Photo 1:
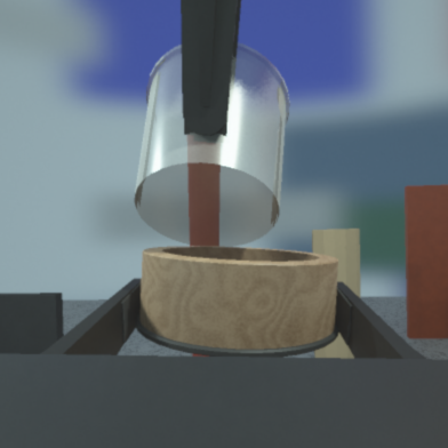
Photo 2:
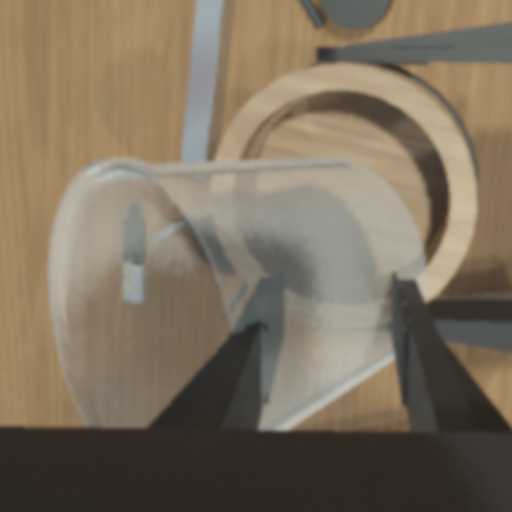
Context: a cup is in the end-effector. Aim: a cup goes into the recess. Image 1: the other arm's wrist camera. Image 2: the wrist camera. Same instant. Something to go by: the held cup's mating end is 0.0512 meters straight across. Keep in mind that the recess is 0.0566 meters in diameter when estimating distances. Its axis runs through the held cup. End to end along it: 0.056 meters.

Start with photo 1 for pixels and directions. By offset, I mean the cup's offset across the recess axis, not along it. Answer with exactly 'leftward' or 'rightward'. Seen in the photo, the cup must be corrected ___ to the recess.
rightward
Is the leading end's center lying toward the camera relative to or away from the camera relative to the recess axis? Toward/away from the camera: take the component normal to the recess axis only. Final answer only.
Toward
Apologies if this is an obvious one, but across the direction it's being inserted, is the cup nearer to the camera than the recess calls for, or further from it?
nearer
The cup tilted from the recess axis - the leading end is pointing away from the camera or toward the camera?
Toward
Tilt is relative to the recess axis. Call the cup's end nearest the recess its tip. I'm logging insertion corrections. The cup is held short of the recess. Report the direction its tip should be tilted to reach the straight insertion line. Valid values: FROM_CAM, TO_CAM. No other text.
FROM_CAM
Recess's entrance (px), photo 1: [241, 252]
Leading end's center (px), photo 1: [207, 212]
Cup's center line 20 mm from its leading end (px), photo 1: [212, 170]
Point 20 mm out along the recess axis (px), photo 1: [243, 198]
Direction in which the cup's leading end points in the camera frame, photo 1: [-0.03, 0.86, -0.52]
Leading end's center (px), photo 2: [339, 263]
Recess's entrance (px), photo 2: [339, 200]
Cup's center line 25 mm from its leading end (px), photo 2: [260, 288]
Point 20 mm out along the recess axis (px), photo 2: [326, 217]
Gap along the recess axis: 14.1 mm
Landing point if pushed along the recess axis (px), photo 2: [347, 247]
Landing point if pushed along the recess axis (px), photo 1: [206, 251]
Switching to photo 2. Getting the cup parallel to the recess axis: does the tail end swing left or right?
Right
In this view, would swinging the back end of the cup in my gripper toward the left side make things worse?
Yes
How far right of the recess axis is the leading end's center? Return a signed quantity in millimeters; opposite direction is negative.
2.1
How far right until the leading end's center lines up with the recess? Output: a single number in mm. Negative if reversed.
-2.1
